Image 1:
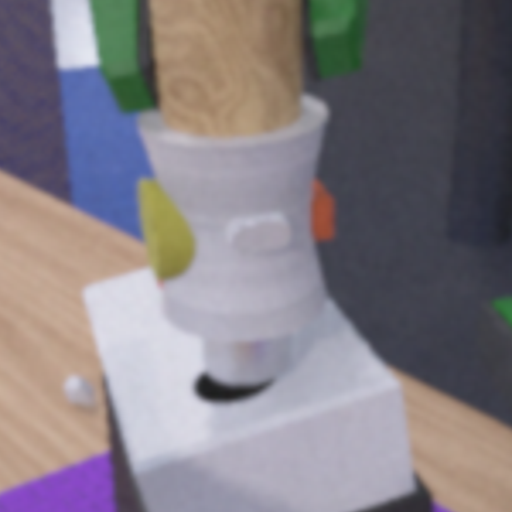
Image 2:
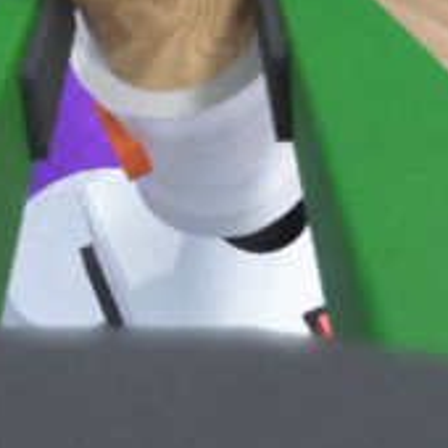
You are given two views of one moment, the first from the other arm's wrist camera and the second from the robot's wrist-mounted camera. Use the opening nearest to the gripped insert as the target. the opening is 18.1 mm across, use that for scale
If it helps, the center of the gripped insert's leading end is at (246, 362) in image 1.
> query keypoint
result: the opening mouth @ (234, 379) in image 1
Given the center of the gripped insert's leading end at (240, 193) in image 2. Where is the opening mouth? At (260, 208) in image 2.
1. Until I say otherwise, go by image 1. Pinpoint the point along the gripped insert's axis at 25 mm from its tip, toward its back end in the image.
(239, 245)
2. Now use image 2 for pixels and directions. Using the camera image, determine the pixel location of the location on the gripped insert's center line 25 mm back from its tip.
(211, 116)
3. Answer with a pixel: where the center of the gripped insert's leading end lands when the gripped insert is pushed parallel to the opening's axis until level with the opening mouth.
(241, 205)
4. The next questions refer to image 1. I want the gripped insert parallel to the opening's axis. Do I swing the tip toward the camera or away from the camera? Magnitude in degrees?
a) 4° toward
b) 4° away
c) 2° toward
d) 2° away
c
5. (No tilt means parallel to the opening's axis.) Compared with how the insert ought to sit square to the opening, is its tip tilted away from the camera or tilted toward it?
Away from the camera
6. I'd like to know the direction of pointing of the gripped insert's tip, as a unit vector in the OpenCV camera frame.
[0.03, 0.80, 0.59]
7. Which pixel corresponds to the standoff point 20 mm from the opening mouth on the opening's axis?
(212, 291)
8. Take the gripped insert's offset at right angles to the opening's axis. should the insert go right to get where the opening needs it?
no
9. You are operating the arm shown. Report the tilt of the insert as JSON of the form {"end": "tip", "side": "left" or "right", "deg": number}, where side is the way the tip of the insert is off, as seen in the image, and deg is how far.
{"end": "tip", "side": "left", "deg": 9}
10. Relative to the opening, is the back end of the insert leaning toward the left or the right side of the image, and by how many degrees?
Toward the right side, 9 degrees
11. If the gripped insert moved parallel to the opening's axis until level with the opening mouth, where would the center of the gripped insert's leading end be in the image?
(250, 379)
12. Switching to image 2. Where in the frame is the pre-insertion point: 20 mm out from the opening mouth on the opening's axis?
(259, 148)
